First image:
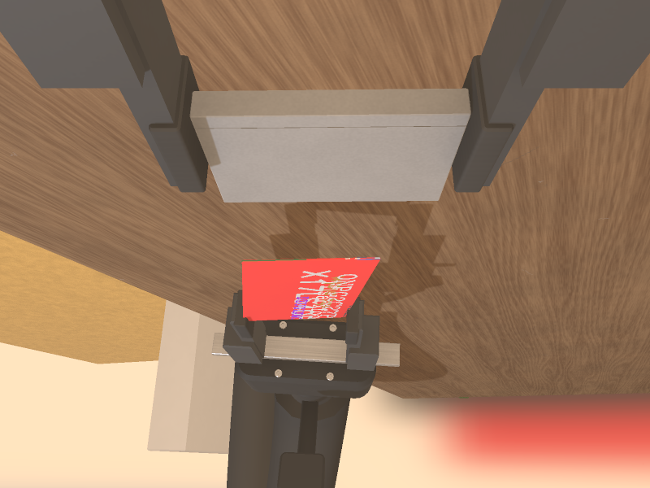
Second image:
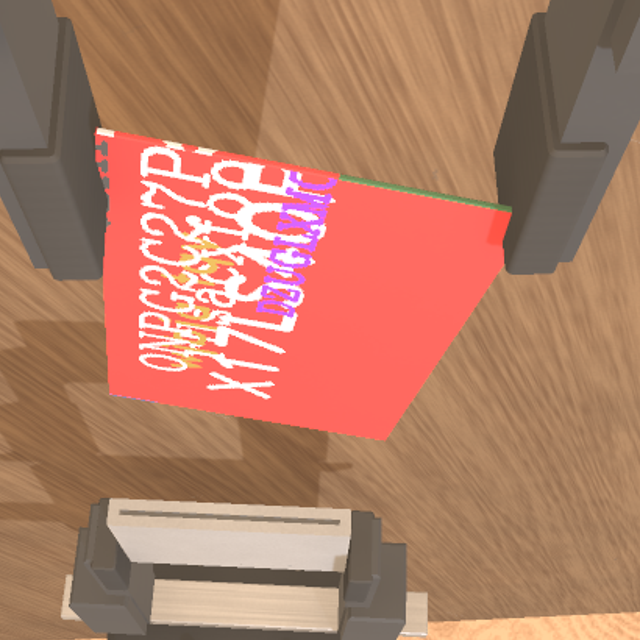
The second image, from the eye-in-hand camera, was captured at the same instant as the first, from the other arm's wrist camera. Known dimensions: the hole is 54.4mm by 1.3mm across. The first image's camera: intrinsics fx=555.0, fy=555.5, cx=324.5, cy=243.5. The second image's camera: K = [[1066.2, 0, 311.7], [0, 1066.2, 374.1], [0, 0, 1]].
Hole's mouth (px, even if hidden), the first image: [330, 190]
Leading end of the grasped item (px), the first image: [312, 259]
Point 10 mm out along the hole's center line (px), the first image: [331, 206]
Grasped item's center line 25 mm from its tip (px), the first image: [306, 280]
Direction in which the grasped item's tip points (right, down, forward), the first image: [0.13, -0.39, -0.91]
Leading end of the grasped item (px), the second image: [249, 416]
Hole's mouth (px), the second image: [229, 517]
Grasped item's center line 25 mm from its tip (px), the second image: [263, 366]
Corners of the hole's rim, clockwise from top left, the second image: [123, 509], [336, 519], [335, 524], [122, 515]
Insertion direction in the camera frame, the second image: [-0.01, 0.39, 0.92]
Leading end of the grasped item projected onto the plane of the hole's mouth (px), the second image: [260, 504]
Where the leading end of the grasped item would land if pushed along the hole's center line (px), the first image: [304, 179]

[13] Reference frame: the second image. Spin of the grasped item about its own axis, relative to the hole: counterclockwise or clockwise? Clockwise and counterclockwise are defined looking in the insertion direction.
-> Clockwise

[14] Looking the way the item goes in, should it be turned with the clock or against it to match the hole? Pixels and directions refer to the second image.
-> Against it

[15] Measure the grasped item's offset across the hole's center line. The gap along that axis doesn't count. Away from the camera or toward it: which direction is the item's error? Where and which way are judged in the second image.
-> Away from the camera.

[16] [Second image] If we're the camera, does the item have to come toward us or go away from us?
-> toward us

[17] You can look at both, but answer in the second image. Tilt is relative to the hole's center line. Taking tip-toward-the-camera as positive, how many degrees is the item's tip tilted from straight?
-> -2 degrees

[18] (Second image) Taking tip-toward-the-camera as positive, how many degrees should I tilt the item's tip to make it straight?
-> 2 degrees

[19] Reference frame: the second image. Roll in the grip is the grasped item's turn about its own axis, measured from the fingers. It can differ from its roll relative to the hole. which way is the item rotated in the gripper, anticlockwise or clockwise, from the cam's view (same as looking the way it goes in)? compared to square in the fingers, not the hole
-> clockwise

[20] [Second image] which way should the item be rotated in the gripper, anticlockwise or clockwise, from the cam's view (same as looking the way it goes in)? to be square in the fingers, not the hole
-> anticlockwise

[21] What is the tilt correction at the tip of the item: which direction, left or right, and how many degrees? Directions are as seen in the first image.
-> Left, 8°

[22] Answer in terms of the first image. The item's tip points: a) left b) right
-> b
